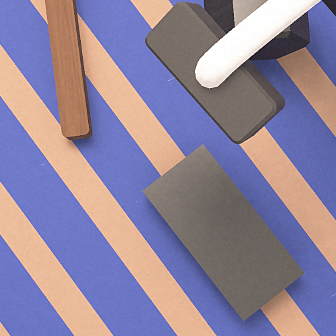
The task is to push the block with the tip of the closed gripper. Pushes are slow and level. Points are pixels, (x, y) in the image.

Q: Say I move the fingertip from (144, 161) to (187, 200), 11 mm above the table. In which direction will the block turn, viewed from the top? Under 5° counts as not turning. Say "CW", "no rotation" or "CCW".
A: no rotation
